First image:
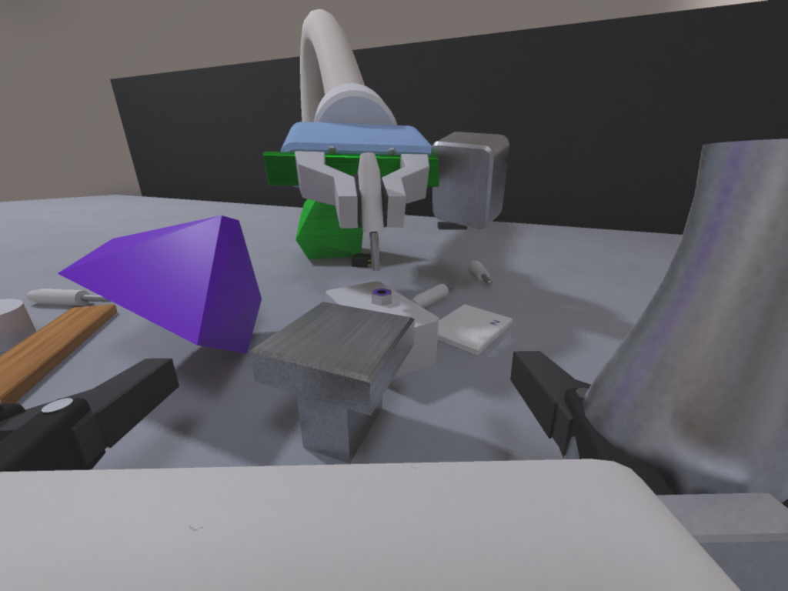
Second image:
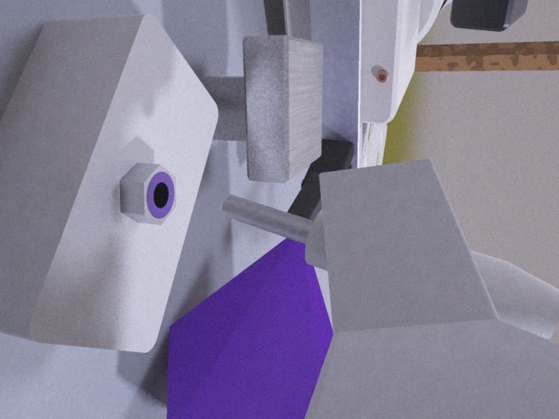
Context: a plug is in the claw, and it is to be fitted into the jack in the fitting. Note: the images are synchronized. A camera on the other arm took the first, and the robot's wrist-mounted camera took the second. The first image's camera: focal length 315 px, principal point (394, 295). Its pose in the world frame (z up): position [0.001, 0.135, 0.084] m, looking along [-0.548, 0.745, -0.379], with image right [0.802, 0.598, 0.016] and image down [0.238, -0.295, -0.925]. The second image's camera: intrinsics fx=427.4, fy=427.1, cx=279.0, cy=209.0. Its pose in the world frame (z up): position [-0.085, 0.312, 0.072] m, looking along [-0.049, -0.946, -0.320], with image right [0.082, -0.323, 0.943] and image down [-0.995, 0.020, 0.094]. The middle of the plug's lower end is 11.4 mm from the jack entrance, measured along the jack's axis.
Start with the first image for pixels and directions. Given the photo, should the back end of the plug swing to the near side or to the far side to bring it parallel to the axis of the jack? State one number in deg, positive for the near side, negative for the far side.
+12
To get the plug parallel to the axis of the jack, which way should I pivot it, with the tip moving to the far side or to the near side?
far side
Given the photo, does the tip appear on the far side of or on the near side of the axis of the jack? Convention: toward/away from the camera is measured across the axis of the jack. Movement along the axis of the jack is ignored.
near side
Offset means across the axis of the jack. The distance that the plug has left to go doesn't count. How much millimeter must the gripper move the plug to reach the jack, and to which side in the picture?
2 mm to the right
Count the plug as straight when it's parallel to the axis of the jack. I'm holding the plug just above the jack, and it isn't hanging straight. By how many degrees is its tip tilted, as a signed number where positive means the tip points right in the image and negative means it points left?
4°
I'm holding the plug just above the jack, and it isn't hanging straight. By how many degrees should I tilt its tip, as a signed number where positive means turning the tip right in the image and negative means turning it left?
-4°
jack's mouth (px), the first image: (381, 292)
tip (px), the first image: (376, 270)
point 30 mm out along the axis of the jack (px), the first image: (381, 230)
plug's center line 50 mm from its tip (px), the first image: (367, 157)
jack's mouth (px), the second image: (161, 195)
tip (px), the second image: (226, 204)
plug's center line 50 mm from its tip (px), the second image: (544, 311)
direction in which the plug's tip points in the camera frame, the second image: [-0.87, -0.28, 0.41]
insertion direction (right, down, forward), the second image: [-0.94, -0.09, 0.32]
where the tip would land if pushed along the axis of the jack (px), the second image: (170, 199)
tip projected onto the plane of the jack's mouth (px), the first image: (376, 293)
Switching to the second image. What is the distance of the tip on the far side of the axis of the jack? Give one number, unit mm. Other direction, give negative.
+3
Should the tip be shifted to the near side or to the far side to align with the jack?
near side
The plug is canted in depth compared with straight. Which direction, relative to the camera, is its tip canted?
Away from the camera
